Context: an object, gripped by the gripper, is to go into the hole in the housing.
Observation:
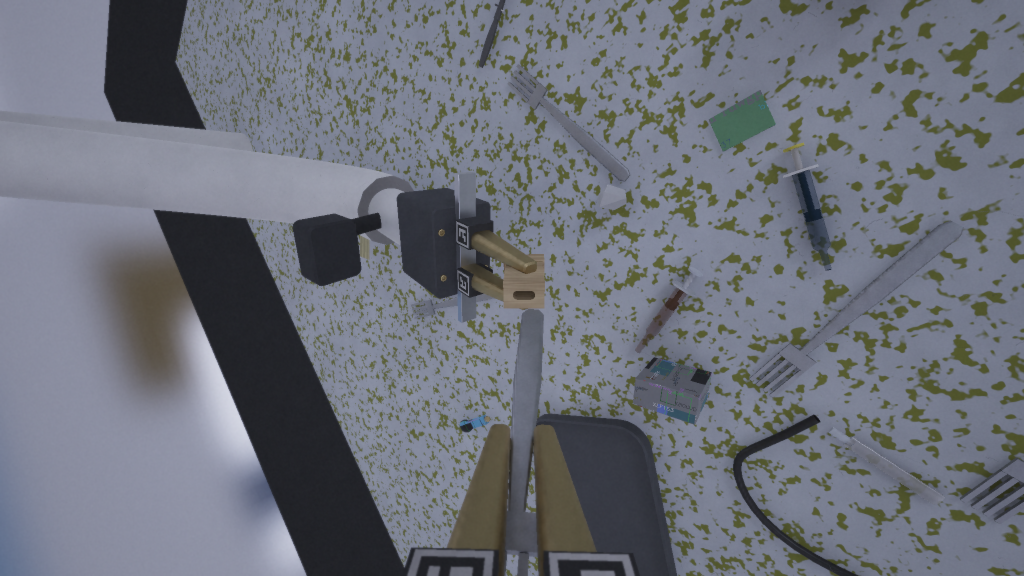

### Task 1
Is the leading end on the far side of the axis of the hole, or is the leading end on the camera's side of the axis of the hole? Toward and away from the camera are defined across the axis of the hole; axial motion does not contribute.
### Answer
camera's side
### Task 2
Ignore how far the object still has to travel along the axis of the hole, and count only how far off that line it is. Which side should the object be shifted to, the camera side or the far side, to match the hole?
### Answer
The far side, 2.4 mm.
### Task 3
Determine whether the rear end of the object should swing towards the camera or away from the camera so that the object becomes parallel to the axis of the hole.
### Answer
towards
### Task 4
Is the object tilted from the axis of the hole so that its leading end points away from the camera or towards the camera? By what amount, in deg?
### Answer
towards, 7 degrees
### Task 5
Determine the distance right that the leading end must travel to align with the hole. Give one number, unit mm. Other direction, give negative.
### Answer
-4.7
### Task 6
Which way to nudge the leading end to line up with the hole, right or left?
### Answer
left
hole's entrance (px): (524, 295)
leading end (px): (533, 311)
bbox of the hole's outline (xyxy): [512, 290, 535, 299]
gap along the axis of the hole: 26.4 mm
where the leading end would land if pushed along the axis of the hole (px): (532, 291)
